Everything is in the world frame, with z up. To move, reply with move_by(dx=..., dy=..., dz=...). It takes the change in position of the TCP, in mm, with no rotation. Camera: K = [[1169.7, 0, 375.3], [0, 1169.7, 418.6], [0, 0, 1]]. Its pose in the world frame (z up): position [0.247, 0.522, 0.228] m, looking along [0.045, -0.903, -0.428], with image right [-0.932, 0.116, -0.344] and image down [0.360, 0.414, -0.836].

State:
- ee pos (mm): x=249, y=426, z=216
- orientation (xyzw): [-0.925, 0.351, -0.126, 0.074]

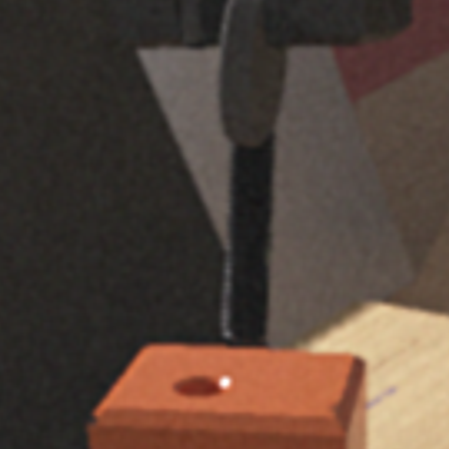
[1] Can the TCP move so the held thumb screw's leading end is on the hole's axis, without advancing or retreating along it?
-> move_by(dx=4, dy=-1, dz=1)

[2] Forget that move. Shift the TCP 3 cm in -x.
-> move_by(dx=-30, dy=0, dz=0)
